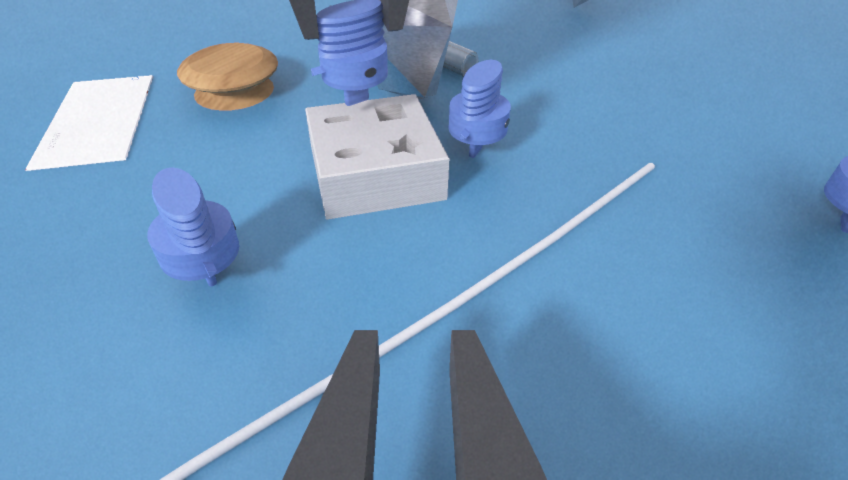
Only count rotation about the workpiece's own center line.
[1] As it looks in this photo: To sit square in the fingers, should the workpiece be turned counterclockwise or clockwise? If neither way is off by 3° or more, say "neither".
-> Clockwise

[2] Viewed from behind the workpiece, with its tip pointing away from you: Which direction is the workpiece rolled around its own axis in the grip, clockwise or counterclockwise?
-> Counterclockwise
